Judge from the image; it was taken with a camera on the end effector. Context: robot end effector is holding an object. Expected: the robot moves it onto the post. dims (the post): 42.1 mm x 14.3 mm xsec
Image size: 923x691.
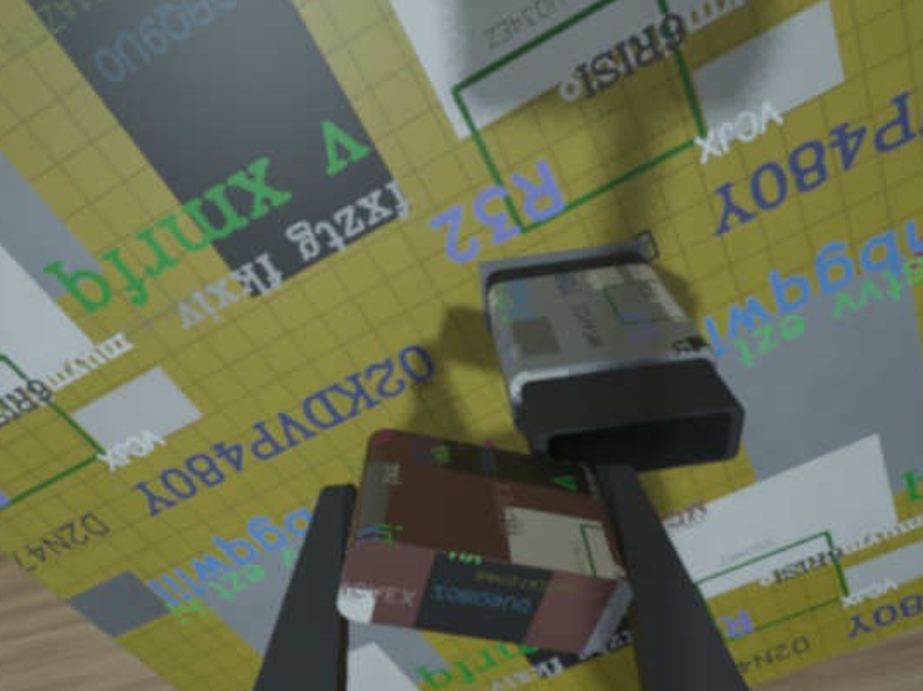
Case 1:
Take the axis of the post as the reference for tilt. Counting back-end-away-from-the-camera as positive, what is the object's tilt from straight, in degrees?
-5 degrees
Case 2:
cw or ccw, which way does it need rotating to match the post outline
ccw
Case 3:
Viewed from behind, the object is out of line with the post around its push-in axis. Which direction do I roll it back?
Counterclockwise
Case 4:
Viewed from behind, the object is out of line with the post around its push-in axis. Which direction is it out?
Clockwise
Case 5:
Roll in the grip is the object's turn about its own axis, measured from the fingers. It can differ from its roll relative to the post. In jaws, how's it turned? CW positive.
+18°
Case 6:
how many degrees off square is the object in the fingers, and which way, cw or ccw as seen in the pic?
18° cw
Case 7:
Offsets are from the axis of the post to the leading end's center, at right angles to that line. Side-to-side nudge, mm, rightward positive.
33 mm
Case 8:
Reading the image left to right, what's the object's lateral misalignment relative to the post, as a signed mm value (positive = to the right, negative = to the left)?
-33 mm
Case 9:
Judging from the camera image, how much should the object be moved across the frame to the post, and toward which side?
33 mm toward the right
